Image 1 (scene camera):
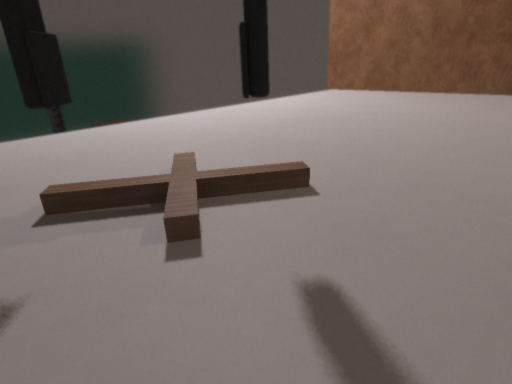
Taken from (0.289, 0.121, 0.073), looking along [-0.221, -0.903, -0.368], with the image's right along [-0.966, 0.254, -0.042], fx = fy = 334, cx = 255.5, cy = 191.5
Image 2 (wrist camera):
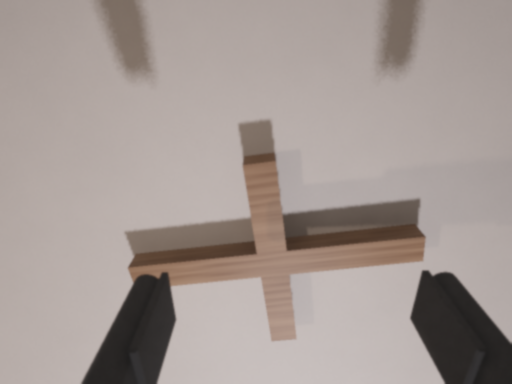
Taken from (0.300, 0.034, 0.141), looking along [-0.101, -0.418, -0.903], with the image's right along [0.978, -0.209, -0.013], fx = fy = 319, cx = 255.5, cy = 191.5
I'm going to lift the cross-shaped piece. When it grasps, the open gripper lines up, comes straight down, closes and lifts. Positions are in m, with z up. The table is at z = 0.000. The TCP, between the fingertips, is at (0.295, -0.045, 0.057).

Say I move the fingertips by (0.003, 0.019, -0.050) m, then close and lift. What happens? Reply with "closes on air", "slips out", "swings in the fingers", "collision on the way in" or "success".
success

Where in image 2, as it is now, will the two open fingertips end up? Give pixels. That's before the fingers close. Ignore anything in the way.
(193, 186) and (374, 184)

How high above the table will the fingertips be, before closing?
0.007 m

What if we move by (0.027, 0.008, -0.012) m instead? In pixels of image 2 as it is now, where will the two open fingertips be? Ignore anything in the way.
(245, 244) and (477, 242)

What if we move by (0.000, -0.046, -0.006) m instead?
(211, 368) and (408, 367)

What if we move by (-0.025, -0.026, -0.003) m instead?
(135, 350) and (346, 349)

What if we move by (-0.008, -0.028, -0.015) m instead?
(184, 321) and (379, 321)

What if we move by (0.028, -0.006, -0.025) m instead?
(255, 254) and (457, 252)

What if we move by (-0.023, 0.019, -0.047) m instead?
(137, 198) and (316, 195)

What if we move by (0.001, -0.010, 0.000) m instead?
(184, 315) and (418, 314)
